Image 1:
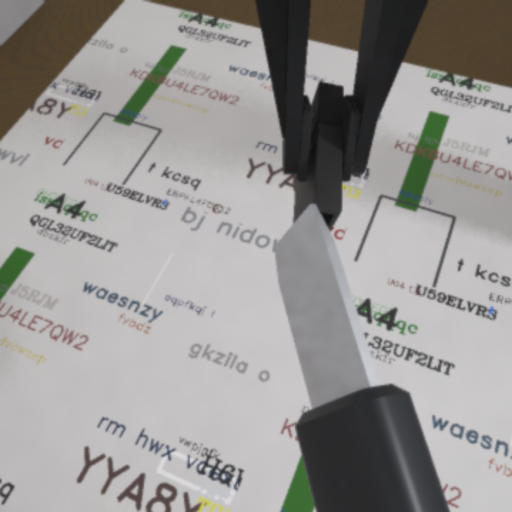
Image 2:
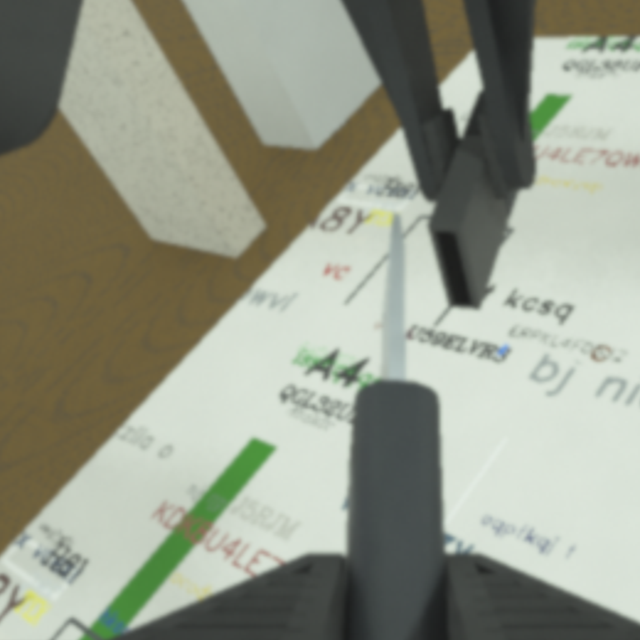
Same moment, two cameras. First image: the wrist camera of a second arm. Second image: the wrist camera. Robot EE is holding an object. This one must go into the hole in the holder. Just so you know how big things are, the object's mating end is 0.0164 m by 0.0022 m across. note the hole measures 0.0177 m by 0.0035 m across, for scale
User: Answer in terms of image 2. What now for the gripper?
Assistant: Tilt the object's rear end 15° to the left and 9° further from the camera, pivoting on its tip. Roll it 17° anticlockwise, as seen from its rear end. Move the object 10.7 mm to the right and 6.1 mm further from the camera. Then slide it straight in.
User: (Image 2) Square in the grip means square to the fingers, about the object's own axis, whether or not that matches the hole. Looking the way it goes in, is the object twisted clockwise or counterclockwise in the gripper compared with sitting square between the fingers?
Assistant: It's twisted clockwise in the gripper.
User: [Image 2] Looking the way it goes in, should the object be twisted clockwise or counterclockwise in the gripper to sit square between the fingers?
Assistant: It should be twisted counterclockwise in the gripper.
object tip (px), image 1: [293, 226]
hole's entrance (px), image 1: [314, 236]
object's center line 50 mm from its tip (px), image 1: [370, 491]
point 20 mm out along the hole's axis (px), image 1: [310, 319]
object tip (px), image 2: [392, 247]
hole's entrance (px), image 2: [454, 270]
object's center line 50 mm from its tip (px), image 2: [392, 519]
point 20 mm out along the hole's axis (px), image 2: [421, 363]
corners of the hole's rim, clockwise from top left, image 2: [434, 231], [455, 232], [472, 306], [453, 304]
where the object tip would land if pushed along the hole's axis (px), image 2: [402, 223]
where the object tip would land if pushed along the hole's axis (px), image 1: [294, 203]
